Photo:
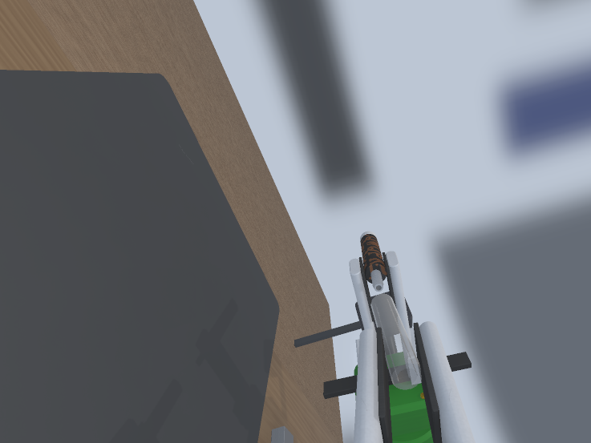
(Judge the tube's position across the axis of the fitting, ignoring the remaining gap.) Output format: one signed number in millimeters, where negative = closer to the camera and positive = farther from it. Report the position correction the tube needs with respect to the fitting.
5.0
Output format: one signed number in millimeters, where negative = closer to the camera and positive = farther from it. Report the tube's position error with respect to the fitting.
-5.0
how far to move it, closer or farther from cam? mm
farther, 5.0 mm
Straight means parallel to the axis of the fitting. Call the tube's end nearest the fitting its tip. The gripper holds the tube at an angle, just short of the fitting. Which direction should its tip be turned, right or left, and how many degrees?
Right, 4 degrees
